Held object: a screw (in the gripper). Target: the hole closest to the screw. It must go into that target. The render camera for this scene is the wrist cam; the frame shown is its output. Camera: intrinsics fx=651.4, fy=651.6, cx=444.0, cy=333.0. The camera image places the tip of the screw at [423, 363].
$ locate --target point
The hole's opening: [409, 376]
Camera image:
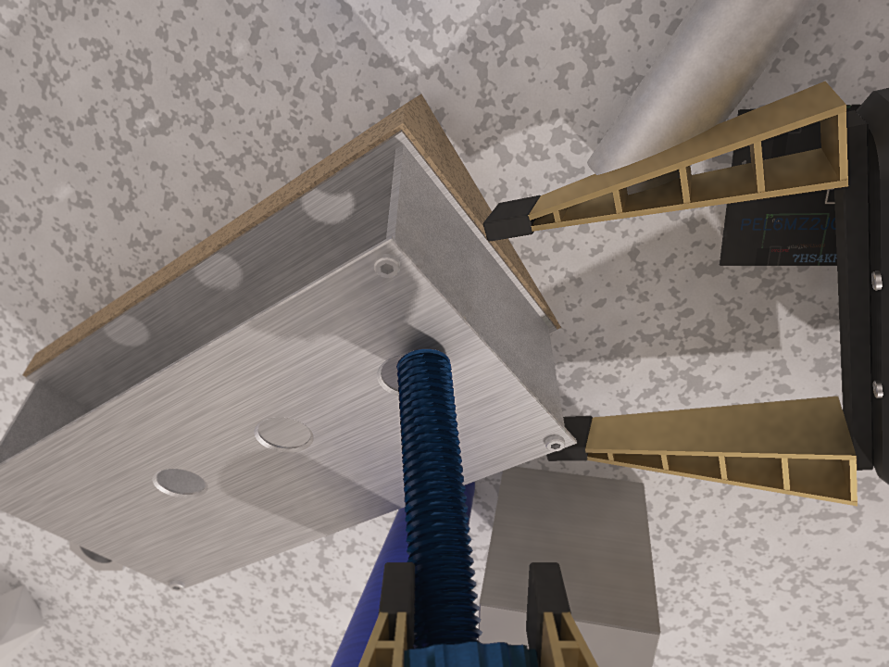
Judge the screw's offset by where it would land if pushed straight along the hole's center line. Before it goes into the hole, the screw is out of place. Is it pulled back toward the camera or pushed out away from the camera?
Pulled back
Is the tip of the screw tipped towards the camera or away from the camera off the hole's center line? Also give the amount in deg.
towards, 8°
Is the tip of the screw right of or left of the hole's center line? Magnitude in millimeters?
right, 4.1 mm
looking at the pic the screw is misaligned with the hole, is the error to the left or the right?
to the right
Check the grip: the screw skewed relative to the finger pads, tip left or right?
left
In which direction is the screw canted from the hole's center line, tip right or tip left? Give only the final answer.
left
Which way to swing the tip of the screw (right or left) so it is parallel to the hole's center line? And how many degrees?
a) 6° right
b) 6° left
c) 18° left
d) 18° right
a
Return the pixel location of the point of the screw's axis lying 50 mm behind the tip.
[438, 533]
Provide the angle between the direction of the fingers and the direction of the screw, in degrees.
33°
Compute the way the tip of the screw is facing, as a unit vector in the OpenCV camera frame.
[-0.09, -0.79, 0.60]
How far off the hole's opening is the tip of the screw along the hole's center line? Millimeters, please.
2.4 mm
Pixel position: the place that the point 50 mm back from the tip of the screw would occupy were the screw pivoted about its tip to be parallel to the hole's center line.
[418, 520]
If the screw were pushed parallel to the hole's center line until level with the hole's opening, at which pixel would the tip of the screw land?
[424, 357]
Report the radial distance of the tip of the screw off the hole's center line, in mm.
9.7 mm
